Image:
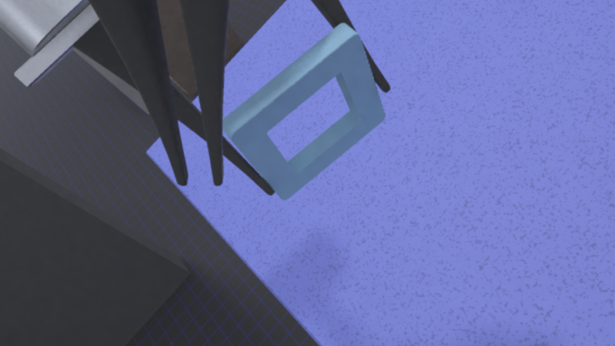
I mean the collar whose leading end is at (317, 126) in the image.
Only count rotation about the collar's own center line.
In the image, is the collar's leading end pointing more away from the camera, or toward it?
Toward

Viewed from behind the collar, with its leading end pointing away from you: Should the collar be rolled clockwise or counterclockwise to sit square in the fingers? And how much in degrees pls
4.5 deg clockwise

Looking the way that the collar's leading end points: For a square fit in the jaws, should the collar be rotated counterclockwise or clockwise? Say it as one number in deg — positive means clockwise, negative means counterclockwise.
4.5

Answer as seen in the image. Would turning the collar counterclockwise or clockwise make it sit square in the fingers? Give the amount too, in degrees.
4.5 deg counterclockwise
